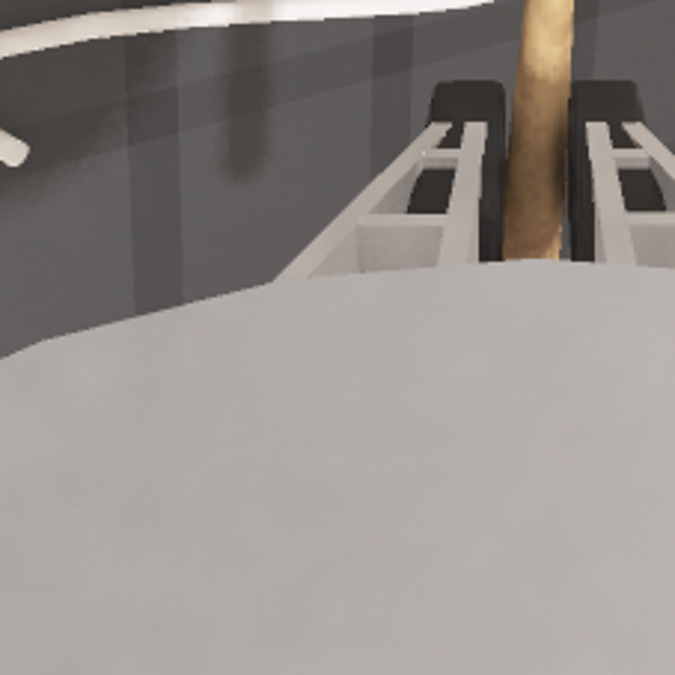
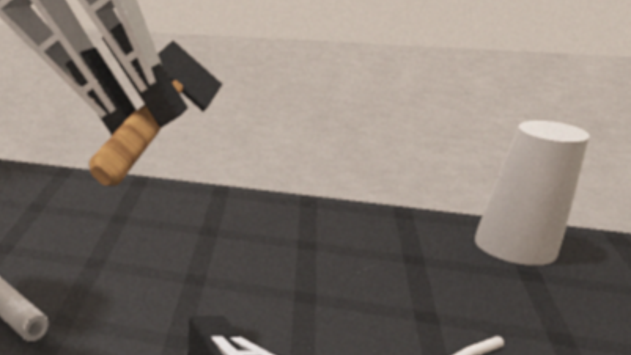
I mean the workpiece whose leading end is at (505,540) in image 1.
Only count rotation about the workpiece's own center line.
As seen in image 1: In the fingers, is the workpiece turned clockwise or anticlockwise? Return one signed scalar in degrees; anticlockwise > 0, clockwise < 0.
-15
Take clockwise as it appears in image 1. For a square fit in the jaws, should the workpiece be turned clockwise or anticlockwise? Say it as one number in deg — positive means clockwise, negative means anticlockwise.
-15
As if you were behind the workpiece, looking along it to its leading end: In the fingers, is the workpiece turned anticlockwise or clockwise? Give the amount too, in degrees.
15° clockwise
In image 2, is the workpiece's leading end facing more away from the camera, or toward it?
toward
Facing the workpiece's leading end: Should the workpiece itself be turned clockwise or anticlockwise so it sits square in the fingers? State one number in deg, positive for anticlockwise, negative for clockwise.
-15
